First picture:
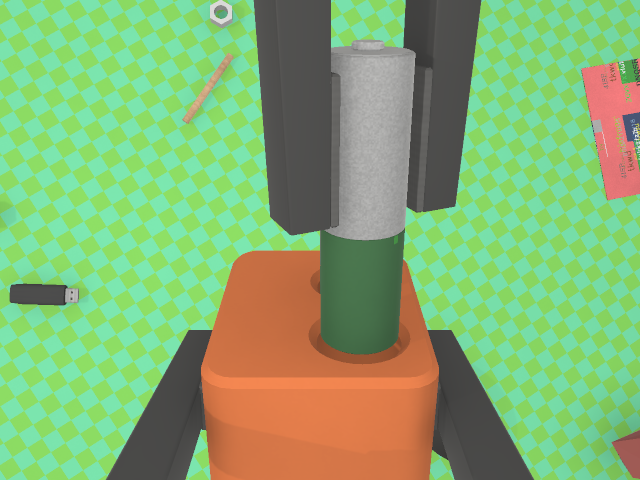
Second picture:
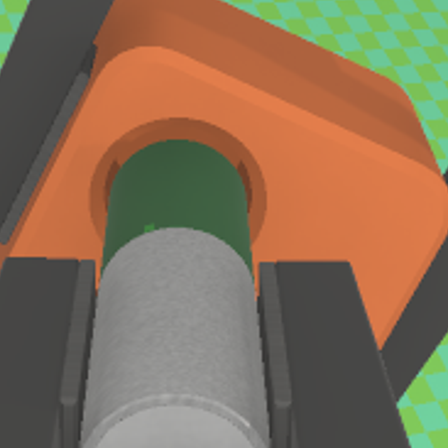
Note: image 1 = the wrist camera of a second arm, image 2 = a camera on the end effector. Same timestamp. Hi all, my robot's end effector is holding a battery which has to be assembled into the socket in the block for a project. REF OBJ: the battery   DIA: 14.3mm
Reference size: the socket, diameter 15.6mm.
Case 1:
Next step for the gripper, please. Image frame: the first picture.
It's lined up and straight, so guide it straight in.
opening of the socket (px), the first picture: (359, 334)
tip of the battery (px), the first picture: (359, 334)
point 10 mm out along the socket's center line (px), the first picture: (360, 286)
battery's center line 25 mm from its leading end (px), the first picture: (363, 205)
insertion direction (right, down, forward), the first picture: [0.00, 0.92, 0.39]
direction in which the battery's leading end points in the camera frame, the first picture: [0.00, 0.92, 0.39]
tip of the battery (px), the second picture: (177, 201)
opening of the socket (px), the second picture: (177, 201)
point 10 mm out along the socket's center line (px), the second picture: (177, 242)
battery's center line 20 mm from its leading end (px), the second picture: (176, 290)
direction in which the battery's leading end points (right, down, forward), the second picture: [0.01, -0.28, 0.96]
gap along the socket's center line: 0 mm
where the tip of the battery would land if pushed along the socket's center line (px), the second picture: (177, 201)
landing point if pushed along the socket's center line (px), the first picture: (359, 334)
